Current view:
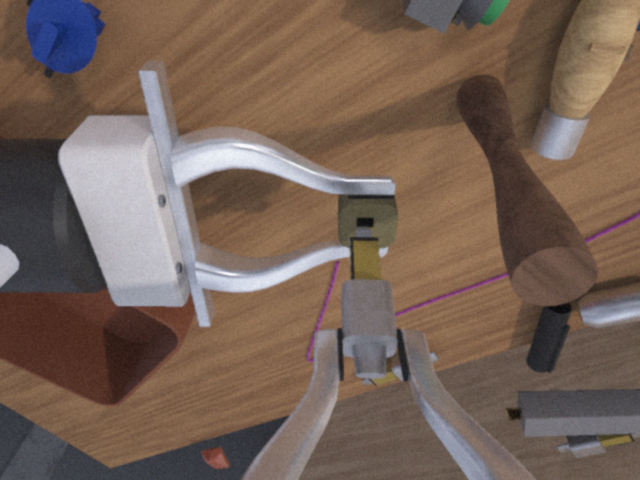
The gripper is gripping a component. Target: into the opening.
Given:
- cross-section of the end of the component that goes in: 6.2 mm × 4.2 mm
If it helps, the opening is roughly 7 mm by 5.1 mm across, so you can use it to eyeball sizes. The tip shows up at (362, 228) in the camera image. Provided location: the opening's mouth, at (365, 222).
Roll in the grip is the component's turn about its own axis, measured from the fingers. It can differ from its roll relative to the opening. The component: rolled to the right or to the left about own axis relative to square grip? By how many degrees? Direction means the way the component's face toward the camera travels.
0°
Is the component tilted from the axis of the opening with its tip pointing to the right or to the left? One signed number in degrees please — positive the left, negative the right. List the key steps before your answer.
Tip at (362, 228)
50 mm back along its center line: (368, 339)
If it were straight, that would be at (371, 325)
The difference has a component of 4.6 px to the left
At about 3.14 px/mm, that's 4.6 / 3.14 = 1.5 mm
Its tail end leans asin(1.5 / 50) = 2° that way, so its tip points to the right
=> -2
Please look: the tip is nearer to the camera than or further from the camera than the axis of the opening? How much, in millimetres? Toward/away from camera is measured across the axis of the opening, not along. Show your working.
Tip at (362, 228), opening at (365, 222)
Gap along the axis ≈ 4.2 mm
Pushed straight in, it lands at (362, 222)
Its miss has a component of 0.6 px nearer to the camera
Scale that way ≈ 1.98 px/mm
Offset = 0.6 / 1.98 = 0.3 mm
=> Nearer, 0.3 mm
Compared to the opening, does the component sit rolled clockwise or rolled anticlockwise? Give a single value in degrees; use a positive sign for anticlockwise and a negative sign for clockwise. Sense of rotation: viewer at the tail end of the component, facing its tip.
0
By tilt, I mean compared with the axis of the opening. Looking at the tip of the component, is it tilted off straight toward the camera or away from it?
Toward
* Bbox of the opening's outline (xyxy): [356, 217, 374, 227]
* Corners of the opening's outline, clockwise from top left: (356, 217), (374, 217), (373, 227), (356, 227)
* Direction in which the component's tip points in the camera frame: [0.02, -0.74, 0.67]
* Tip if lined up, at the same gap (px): (365, 228)
